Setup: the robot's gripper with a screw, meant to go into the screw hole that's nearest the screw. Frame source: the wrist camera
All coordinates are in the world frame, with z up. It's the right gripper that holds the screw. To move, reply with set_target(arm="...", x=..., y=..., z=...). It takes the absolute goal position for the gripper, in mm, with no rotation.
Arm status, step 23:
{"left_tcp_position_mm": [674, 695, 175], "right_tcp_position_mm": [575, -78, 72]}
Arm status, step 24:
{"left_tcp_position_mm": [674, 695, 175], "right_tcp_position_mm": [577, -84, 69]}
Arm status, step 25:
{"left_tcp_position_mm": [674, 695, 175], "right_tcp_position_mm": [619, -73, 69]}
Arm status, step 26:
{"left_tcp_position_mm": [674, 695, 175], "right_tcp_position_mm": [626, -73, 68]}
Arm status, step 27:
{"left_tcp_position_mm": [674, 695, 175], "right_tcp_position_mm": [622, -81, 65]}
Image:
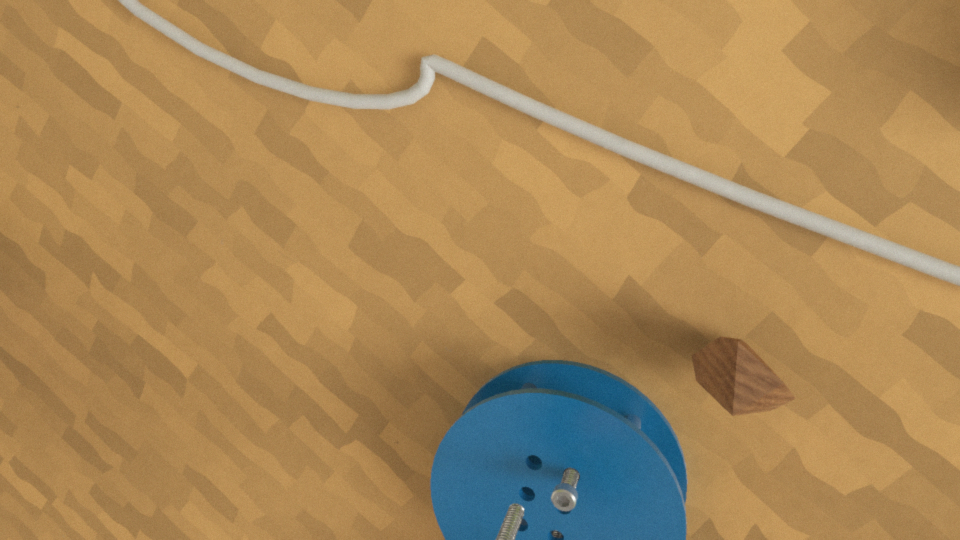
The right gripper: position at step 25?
[619, -73, 69]
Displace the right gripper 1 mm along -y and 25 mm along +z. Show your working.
Now at [622, -81, 65]
Move by [0, -1, 25]
x: 622 + 0 = 622
y: -81 - 1 = -82
z: 65 + 25 = 90
Final answer: set_target(arm="right", x=622, y=-82, z=90)
